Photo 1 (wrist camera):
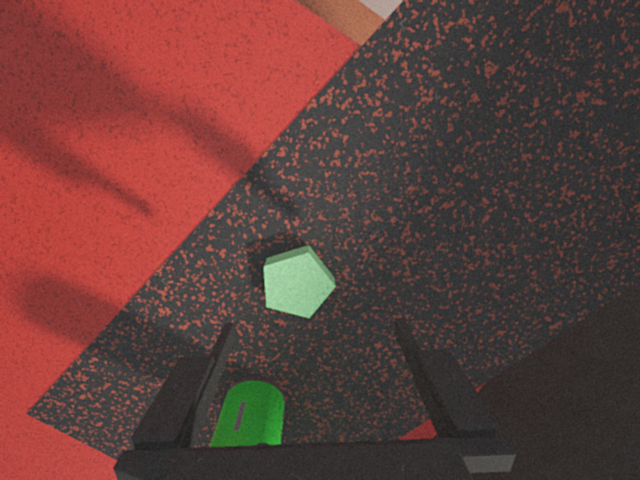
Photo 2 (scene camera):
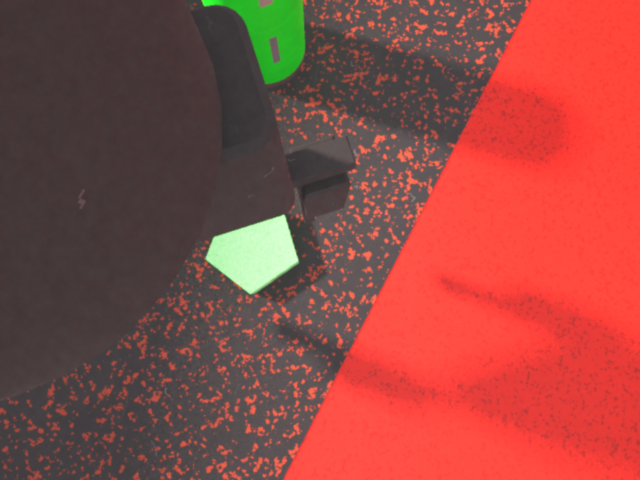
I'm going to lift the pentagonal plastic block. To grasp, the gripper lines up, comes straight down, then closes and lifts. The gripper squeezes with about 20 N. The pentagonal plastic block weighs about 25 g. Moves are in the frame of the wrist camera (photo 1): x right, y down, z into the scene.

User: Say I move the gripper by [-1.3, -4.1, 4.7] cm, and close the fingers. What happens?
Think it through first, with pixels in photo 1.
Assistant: Open fingertips: [237, 252] and [359, 249]
Their height above the table: 0.4 cm
Way in: clear.
The fingers overlap it by 1.1 cm from their tips.
They only catch its edge, so the first finger pushes it aside.
Answer: A finger catches its edge, and pushes it aside.

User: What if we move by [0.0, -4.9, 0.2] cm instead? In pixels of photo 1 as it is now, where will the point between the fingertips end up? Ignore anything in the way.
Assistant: [315, 239]
